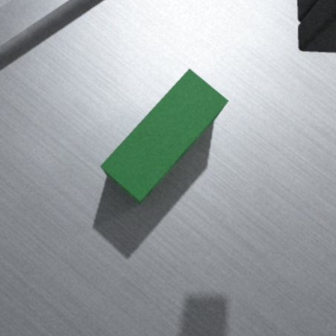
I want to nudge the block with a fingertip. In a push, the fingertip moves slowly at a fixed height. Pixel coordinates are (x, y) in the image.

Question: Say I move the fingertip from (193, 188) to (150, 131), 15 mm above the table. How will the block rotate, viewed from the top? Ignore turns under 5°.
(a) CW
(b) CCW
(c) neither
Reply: a
